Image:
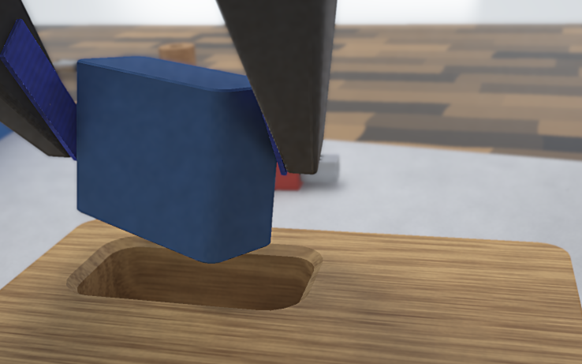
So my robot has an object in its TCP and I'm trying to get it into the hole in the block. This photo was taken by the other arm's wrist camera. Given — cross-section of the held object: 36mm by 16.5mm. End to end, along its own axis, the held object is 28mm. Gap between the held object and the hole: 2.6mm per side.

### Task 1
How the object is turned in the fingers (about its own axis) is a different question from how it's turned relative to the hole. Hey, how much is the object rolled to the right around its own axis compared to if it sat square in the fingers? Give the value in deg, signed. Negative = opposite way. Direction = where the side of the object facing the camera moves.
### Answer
-25
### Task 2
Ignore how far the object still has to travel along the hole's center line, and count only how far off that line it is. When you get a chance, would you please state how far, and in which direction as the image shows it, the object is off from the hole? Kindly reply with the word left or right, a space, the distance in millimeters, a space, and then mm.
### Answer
left 4 mm
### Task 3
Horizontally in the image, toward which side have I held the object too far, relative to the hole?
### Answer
The left.
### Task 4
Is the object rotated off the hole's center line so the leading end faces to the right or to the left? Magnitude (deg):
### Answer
Left, 8°
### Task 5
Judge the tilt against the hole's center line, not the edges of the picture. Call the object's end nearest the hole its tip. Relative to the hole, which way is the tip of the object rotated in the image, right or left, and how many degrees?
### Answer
Left, 8 degrees
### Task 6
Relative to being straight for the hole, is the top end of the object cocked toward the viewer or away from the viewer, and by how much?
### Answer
Away from the viewer, 3°
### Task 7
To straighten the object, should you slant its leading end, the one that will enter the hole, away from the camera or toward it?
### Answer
away
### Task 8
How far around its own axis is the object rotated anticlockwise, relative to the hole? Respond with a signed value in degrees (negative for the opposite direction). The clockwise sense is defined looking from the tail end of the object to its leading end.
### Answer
-25
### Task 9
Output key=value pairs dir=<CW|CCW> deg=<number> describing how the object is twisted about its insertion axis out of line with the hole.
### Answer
dir=CW deg=25
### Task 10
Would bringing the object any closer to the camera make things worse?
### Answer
No
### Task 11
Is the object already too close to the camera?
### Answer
No
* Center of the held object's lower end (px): (170,225)
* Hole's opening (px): (195,268)
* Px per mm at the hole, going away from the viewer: 2.4
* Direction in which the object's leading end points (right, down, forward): [-0.07, 0.95, 0.29]
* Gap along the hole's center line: 8 mm
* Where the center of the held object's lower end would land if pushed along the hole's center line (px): (174,268)
